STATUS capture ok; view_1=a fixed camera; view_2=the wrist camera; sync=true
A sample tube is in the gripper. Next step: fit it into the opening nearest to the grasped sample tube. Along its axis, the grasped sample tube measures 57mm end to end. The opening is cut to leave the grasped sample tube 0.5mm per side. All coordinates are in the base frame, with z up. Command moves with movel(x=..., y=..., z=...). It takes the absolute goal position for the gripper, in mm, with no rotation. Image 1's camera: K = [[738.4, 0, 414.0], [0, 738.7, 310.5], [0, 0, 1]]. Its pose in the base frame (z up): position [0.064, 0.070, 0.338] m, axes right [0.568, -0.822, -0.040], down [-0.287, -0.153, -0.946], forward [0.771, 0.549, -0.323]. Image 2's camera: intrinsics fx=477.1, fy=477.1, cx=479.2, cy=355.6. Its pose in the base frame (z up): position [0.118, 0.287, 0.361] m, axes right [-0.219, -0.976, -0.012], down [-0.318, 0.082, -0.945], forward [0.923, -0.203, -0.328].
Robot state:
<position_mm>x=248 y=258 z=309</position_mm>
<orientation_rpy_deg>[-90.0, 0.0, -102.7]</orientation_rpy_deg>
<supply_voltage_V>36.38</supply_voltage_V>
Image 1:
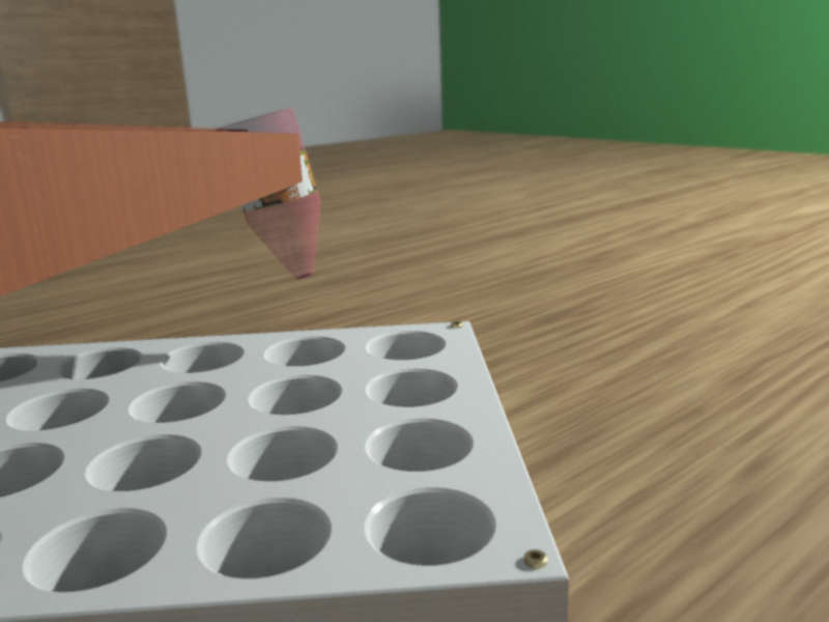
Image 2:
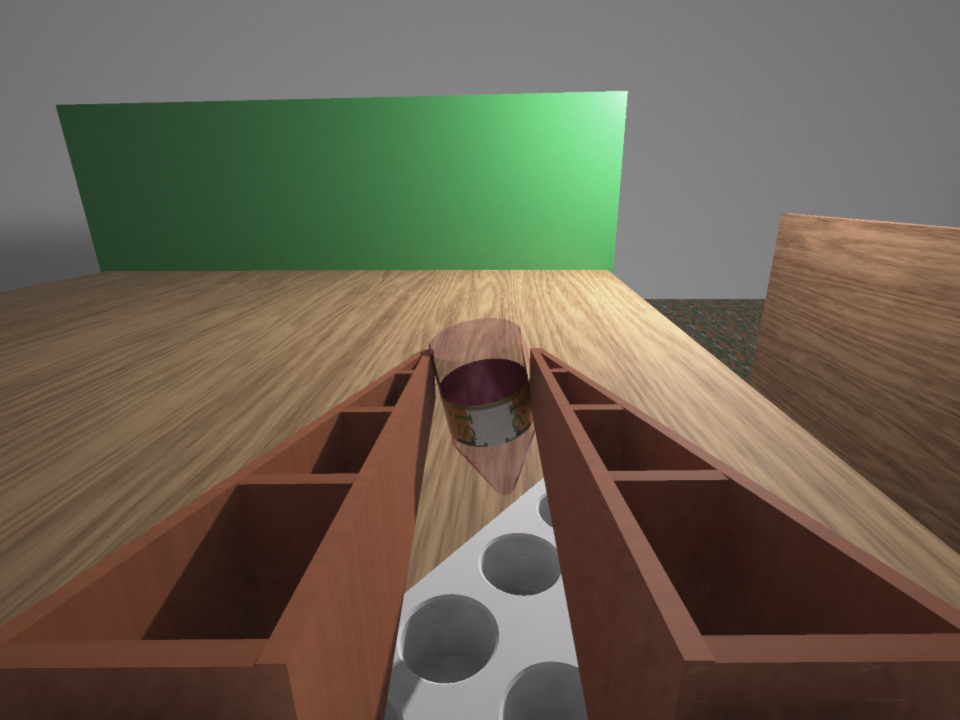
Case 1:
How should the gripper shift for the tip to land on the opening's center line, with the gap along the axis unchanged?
movel(x=241, y=254, z=309)
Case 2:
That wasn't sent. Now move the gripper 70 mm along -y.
movel(x=248, y=188, z=309)
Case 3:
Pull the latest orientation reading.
[-90.0, 0.0, -102.7]
